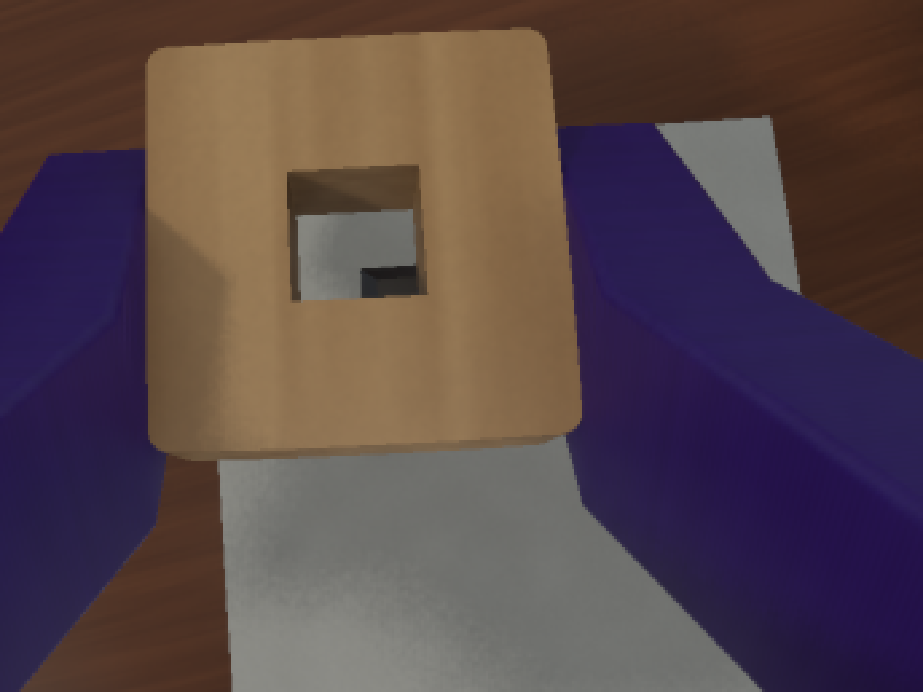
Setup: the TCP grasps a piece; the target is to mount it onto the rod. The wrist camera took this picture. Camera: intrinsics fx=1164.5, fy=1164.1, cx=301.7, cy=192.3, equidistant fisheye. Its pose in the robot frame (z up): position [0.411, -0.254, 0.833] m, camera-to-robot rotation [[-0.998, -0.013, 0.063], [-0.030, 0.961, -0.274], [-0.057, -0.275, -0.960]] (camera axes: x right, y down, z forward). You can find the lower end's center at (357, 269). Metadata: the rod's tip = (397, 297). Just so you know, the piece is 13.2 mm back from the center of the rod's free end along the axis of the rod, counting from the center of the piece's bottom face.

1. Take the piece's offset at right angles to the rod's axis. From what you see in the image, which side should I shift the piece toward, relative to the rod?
The right

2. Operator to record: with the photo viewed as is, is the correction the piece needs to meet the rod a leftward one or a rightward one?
Rightward

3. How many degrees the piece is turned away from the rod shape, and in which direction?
2° clockwise

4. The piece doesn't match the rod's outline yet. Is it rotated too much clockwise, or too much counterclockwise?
It's rotated too much clockwise.

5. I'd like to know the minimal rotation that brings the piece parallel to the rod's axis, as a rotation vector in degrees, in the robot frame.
[0, 0, 0]

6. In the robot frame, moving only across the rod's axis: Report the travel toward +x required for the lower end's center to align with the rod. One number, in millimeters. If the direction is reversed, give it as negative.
-3.5

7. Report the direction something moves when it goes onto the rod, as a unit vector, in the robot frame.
[0.00, 0.00, -1.00]

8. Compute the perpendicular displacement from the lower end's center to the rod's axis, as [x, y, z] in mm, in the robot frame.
[-3.5, -0.3, 0.0]

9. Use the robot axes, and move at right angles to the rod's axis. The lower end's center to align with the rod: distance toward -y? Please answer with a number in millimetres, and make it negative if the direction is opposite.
0.3
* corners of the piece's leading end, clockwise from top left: (172, 105), (524, 86), (555, 443), (177, 461)
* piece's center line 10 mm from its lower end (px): (356, 239)
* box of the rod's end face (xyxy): [376, 276, 418, 317]
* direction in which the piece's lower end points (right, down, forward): [0.06, 0.28, 0.96]
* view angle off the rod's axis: 11°
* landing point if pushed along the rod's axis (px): (359, 300)
